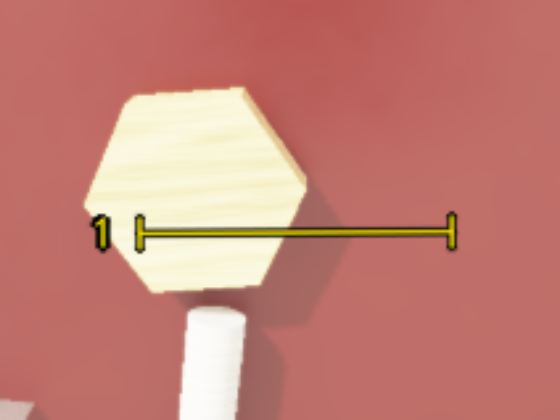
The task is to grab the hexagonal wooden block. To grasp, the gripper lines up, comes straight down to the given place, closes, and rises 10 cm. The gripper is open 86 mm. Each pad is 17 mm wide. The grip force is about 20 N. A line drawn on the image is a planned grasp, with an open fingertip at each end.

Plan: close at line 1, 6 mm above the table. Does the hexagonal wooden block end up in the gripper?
No
